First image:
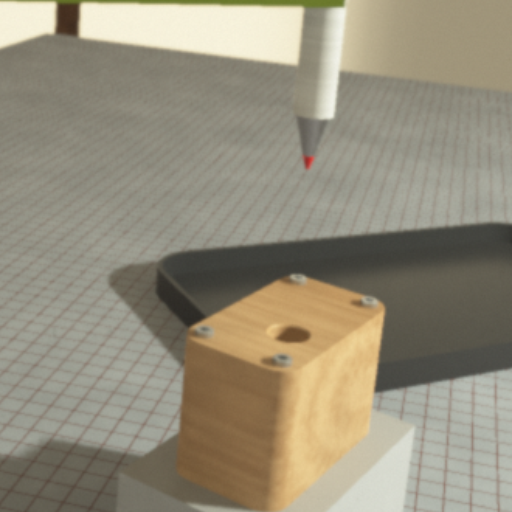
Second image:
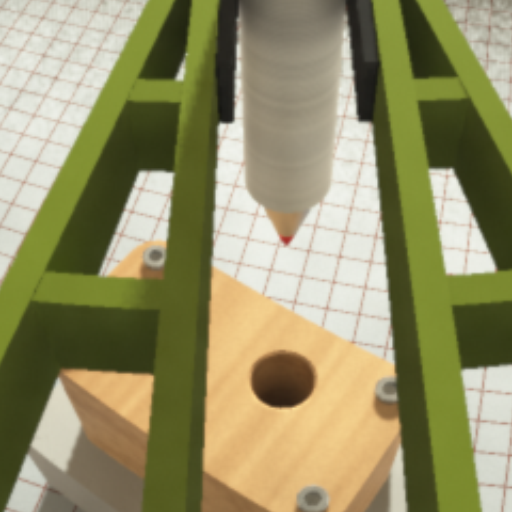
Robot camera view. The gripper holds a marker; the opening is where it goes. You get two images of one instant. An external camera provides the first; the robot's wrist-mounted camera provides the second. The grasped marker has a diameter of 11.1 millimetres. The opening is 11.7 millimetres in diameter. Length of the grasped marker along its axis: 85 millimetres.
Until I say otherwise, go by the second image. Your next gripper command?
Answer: It's lined up and straight, so slide it straight in.
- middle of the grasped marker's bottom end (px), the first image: (307, 168)
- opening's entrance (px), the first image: (289, 333)
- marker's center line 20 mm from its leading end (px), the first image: (314, 97)
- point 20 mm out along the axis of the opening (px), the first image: (296, 268)
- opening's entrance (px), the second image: (282, 380)
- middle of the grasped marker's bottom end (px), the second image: (286, 241)
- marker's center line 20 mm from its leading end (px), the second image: (288, 156)
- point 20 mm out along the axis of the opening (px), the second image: (284, 333)
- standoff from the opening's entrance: 49 mm
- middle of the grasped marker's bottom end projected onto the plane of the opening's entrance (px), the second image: (282, 379)
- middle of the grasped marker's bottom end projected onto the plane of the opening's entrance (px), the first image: (289, 333)
